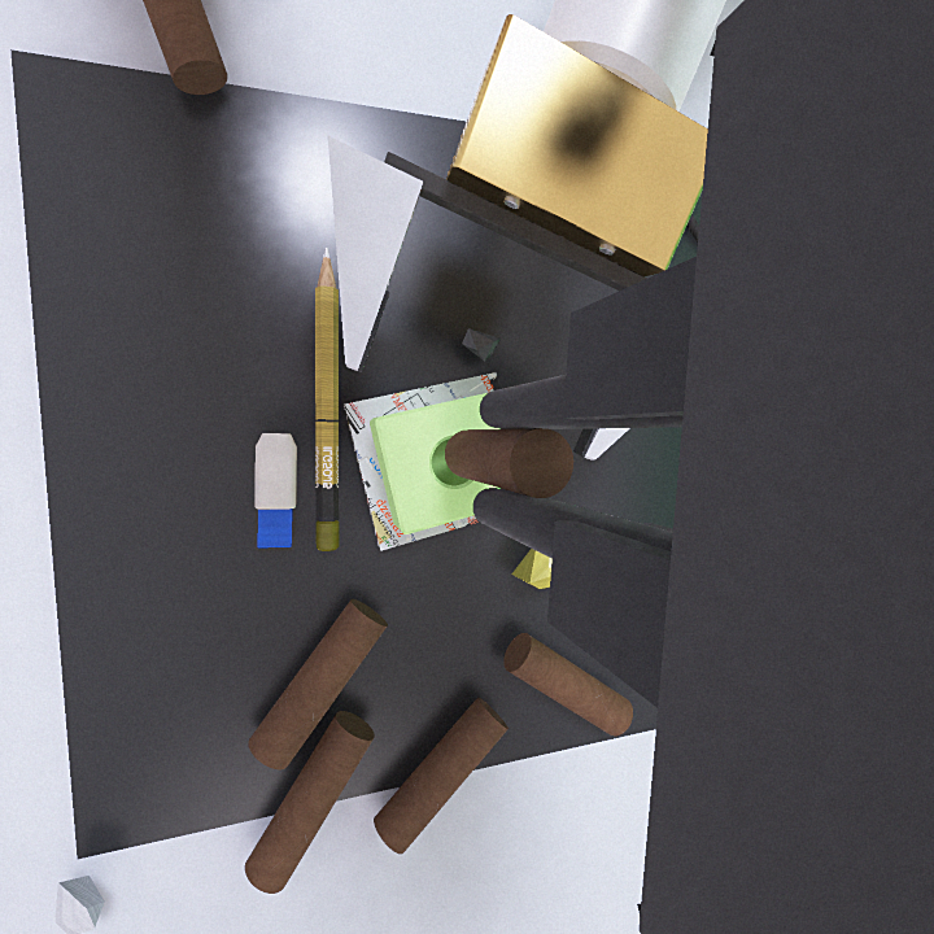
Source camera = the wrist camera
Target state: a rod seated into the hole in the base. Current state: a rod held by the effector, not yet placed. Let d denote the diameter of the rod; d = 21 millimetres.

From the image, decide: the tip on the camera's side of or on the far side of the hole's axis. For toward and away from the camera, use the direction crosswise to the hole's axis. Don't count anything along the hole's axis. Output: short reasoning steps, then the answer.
Tip at (468, 453), hole at (455, 462)
Gap along the axis ≈ 7.3 mm
Pushed straight in, it lands at (463, 453)
Its miss has a component of 6.1 px away from the camera
Scale that way ≈ 2.15 px/mm
Offset = 6.1 / 2.15 = 2.8 mm
Answer: far side

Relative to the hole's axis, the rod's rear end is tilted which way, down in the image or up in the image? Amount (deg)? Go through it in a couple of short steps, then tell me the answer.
Tip at (468, 453)
50 mm back along its center line: (511, 459)
If it were straight, that would be at (511, 459)
The difference has a component of 0.0 px down in the image
At about 2.92 px/mm, that's 0.0 / 2.92 = 0.0 mm
Its rear end leans asin(0.0 / 50) = 0° that way
Answer: 0°
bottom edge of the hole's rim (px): (451, 485)
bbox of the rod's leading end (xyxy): [444, 429, 490, 477]
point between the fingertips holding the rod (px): (503, 458)
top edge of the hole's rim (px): (459, 438)
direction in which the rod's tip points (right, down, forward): [-0.30, -0.06, 0.95]
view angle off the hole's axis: 16°
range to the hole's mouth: 23.3 cm
